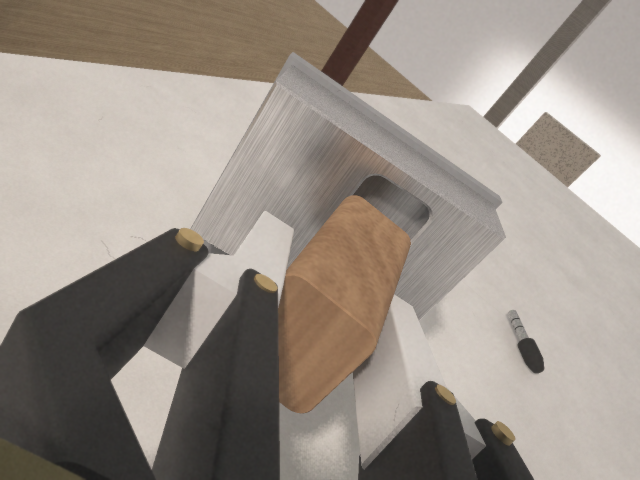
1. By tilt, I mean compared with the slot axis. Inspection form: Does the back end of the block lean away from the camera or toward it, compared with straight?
The back end leans 6° toward the camera.
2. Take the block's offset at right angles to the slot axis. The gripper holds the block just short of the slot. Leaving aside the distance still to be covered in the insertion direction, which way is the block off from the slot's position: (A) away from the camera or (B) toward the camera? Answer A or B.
A
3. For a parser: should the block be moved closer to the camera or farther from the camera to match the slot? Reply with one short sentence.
It should be moved closer to the camera.
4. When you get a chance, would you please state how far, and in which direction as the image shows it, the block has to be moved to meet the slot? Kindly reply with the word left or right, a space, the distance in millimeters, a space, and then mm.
right 6 mm
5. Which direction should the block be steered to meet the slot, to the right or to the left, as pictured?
It should be steered to the right.
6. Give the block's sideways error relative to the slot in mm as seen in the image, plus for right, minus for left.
-6 mm
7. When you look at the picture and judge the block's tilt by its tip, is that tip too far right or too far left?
The tip is too far right.
